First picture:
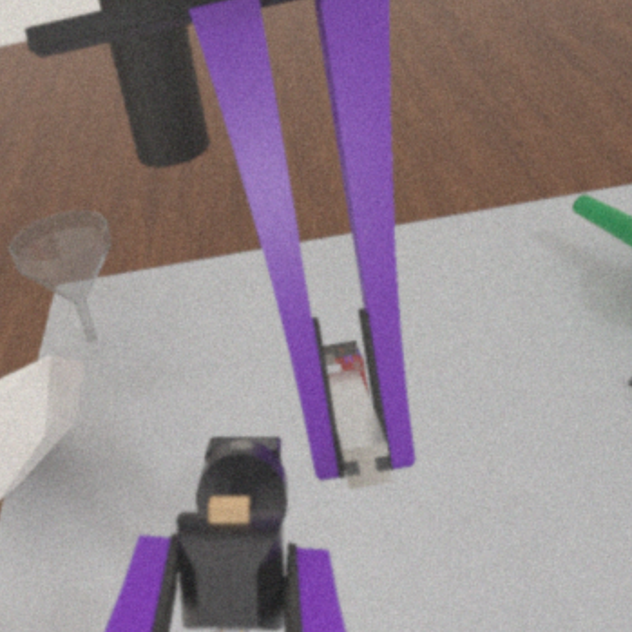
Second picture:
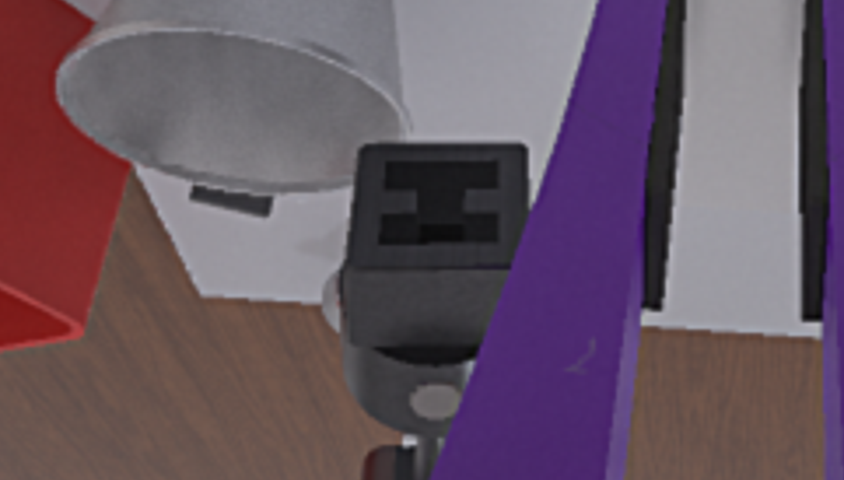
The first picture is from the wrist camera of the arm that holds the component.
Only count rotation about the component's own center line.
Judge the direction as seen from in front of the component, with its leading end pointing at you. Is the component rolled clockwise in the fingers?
Yes
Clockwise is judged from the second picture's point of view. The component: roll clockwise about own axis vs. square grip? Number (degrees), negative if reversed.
+5
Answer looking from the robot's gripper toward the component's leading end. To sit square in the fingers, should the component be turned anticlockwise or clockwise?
Clockwise
